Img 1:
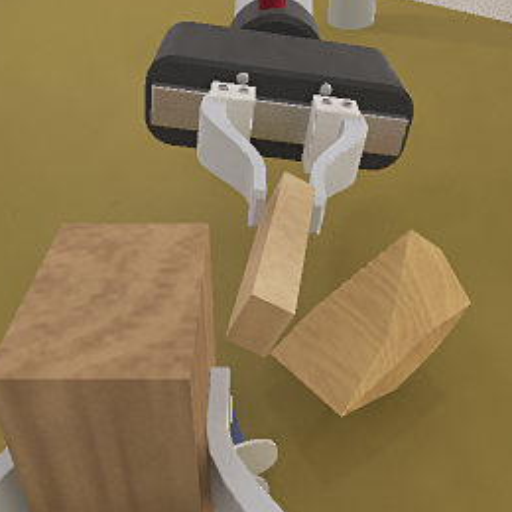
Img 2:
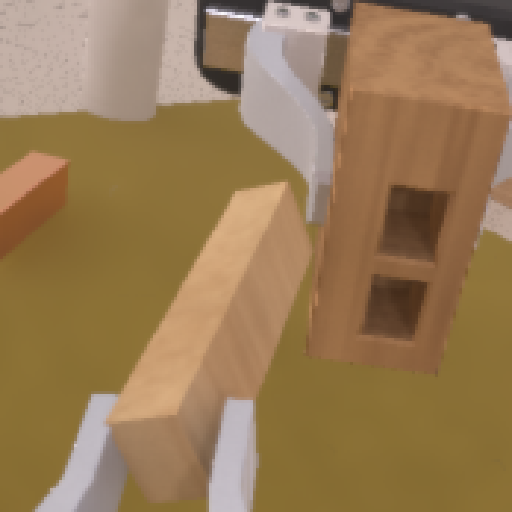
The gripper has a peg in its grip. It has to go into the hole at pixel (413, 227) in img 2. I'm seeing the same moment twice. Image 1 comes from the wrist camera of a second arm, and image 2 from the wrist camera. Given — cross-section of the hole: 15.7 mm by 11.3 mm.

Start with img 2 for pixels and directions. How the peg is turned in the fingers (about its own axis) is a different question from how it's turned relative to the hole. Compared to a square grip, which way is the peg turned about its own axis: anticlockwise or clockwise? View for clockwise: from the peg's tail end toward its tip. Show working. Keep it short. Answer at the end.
Across its tip, its midline runs from [249, 226] to [301, 216]
Square in the fingers, that would run from [247, 218] to [302, 224]
So it's rolled about 18° anticlockwise
Final answer: Anticlockwise

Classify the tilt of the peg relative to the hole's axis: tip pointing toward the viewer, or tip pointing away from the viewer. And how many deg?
Away, 1°

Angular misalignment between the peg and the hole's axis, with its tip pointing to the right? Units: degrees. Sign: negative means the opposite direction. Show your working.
Tip at [275, 221]
50 mm back along its center line: [198, 382]
If it were straight, that would be at [247, 391]
The difference has a component of 48.6 px to the left
At about 6.59 px/mm, that's 48.6 / 6.59 = 7.4 mm
Its tail end leans asin(7.4 / 50) = 9° that way, so its tip points to the right
Final answer: 9

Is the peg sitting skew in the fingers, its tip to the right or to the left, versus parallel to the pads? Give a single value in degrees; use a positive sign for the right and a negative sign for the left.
8

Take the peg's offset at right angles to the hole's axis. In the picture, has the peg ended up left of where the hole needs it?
Yes

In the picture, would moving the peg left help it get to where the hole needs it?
No

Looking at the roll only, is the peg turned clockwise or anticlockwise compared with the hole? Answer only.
Anticlockwise
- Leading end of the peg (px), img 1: [258, 327]
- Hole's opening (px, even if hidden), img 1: [141, 324]
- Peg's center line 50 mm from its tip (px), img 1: [283, 224]
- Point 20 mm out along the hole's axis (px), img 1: [152, 275]
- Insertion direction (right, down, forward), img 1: [0.00, 0.60, -0.80]
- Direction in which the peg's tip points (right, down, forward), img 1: [-0.15, 0.60, -0.79]
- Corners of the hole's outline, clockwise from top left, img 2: [392, 187], [450, 196], [433, 264], [377, 256]
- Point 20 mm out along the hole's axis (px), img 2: [417, 285]
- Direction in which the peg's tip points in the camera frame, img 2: [0.18, -0.59, 0.79]
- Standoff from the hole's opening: 1.8 mm
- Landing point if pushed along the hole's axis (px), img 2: [275, 216]
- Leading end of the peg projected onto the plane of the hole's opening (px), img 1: [258, 331]
